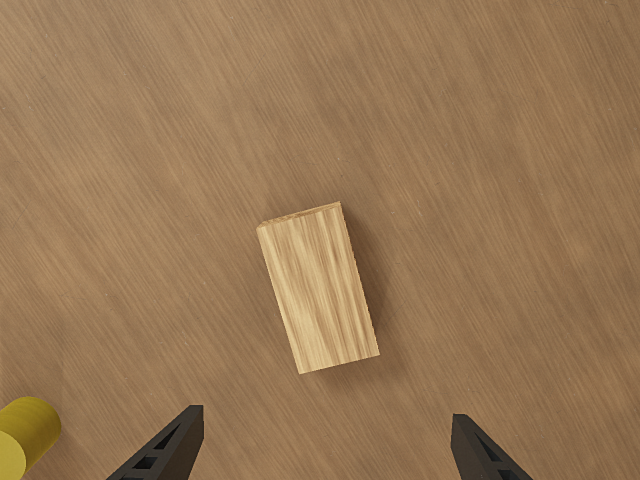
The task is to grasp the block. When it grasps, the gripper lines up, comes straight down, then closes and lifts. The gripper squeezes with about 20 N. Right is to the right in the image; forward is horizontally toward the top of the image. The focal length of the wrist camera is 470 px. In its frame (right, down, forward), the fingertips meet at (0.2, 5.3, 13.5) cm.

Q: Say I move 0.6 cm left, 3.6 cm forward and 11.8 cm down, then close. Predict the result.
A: It's held firmly, and lifts cleanly.

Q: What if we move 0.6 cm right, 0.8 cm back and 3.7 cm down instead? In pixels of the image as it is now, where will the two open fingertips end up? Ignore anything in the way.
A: (249, 385) and (443, 392)

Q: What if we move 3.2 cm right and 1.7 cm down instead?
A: (316, 393) and (539, 400)

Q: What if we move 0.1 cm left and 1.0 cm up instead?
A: (189, 442) and (456, 452)
